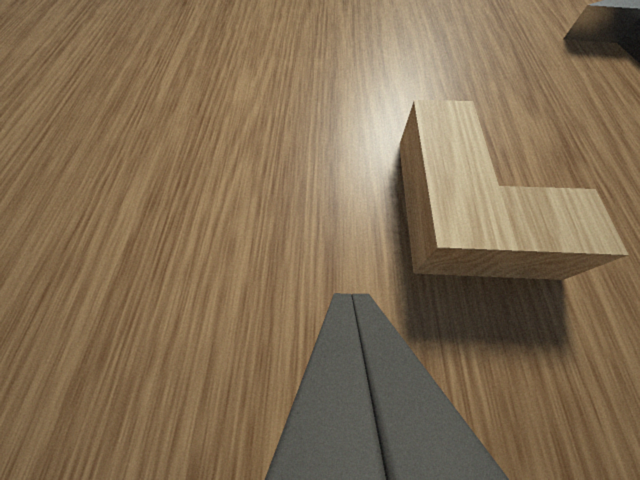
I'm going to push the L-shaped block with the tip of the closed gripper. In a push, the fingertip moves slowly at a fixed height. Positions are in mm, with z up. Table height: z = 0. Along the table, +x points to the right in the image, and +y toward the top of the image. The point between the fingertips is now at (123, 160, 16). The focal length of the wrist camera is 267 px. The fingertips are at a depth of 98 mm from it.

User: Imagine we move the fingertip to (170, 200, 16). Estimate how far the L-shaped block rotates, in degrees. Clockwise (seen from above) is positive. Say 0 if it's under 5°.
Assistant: -19

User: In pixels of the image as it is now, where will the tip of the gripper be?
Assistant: (455, 208)

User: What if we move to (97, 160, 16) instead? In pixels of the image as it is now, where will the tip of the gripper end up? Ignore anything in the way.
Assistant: (280, 301)

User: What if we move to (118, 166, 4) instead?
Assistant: (335, 293)
